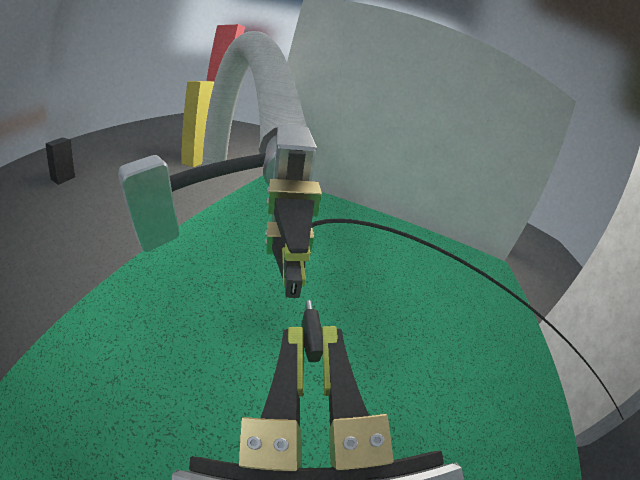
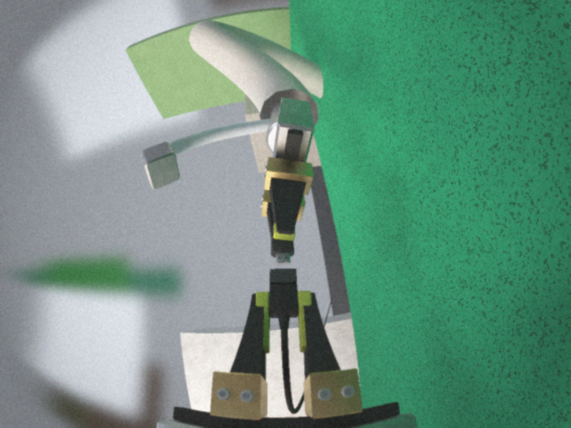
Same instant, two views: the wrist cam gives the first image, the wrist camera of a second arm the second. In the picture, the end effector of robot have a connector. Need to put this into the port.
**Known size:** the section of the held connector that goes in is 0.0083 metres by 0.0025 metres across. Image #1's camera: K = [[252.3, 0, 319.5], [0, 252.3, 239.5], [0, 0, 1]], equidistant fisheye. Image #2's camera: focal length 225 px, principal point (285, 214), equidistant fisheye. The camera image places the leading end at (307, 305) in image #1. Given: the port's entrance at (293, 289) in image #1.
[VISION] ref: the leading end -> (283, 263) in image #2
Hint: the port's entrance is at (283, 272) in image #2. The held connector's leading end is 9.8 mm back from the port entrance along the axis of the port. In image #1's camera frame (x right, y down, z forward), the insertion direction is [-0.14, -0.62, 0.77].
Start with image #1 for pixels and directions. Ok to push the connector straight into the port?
Not yet. Shift the connector 5.8 mm to the left and 1.2 mm nearer to the camera. Then slide it straight in.

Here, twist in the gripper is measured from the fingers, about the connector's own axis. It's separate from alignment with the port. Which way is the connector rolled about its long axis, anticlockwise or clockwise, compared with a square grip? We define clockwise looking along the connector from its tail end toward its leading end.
Clockwise
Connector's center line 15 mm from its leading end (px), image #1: (311, 332)
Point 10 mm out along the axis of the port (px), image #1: (295, 305)
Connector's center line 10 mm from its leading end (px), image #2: (282, 250)
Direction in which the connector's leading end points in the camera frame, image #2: [0.05, 0.66, -0.75]
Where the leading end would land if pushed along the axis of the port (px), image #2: (283, 278)
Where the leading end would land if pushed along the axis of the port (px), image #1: (305, 289)

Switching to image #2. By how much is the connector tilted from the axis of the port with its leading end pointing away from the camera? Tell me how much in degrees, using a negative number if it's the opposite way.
0
